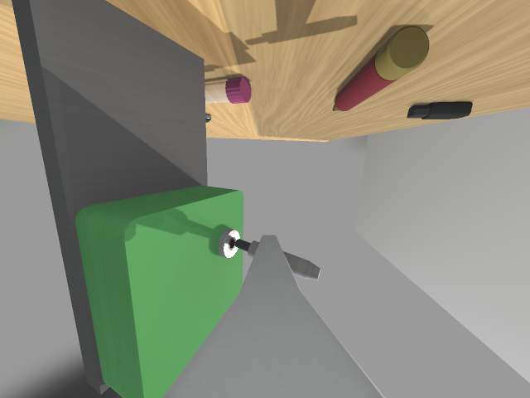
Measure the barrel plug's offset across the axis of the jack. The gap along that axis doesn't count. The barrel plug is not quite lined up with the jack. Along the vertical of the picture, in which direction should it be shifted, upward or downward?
Downward
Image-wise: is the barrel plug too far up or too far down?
Too far up
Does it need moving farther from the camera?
No.
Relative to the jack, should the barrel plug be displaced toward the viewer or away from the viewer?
Toward the viewer
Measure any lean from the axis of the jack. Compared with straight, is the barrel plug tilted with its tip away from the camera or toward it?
It's tilted with its tip toward the camera.
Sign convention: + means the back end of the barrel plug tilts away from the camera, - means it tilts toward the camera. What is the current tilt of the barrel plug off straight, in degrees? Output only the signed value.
+4
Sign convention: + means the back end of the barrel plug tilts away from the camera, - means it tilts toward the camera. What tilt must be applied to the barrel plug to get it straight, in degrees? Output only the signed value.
-4
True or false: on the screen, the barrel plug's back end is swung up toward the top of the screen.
False
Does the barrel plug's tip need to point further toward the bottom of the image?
Yes
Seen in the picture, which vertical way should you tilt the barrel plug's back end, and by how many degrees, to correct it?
Up, 6°
